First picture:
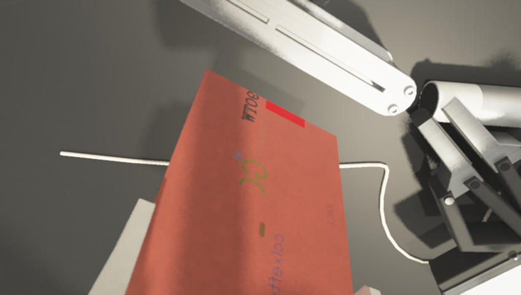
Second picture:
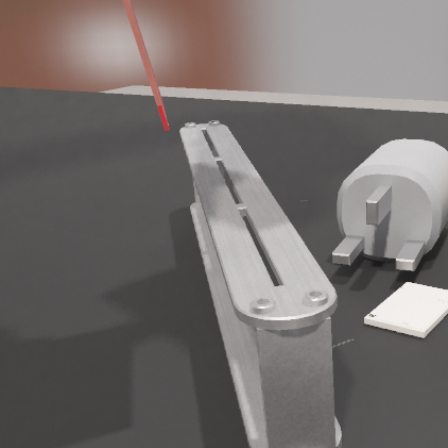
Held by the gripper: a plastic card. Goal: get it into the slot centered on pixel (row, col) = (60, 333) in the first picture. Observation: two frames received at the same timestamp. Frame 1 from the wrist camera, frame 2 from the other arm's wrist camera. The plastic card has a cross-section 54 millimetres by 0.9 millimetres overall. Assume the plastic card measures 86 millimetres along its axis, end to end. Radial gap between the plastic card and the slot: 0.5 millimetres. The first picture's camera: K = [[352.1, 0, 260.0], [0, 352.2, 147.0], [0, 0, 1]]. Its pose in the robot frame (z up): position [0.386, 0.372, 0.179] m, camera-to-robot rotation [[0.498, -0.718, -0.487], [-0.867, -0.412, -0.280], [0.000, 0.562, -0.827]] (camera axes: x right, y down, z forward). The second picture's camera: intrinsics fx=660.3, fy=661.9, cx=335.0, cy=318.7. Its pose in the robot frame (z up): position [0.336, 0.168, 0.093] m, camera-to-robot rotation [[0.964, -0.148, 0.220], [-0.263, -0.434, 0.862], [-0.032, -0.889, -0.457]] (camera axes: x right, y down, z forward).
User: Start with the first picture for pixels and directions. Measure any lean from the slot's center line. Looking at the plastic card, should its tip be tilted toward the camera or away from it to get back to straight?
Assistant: away
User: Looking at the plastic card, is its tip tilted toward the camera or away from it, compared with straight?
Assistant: toward
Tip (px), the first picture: [274, 104]
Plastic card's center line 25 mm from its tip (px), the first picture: [270, 152]
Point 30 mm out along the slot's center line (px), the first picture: [348, 91]
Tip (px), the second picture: [162, 110]
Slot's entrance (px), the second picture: [257, 240]
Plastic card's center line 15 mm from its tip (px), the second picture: [141, 44]
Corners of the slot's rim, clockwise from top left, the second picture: [238, 208], [245, 207], [283, 283], [274, 285]
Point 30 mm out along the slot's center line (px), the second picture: [246, 112]
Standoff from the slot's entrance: 28.8 mm
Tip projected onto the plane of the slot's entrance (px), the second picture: [179, 224]
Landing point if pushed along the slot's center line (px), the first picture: [272, 73]
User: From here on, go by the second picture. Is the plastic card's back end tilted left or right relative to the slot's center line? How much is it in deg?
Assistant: 10 degrees left
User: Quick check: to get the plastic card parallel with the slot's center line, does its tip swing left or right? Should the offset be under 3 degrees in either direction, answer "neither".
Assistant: Left
